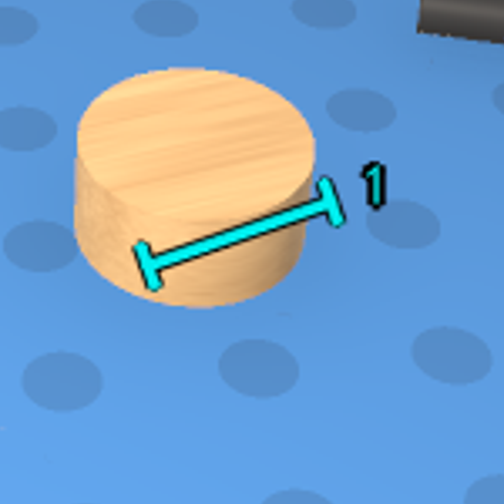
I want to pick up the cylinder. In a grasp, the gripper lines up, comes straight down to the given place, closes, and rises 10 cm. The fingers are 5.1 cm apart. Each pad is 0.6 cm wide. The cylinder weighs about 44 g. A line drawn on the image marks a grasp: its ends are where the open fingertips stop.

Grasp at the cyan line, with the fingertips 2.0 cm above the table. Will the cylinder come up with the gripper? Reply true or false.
false
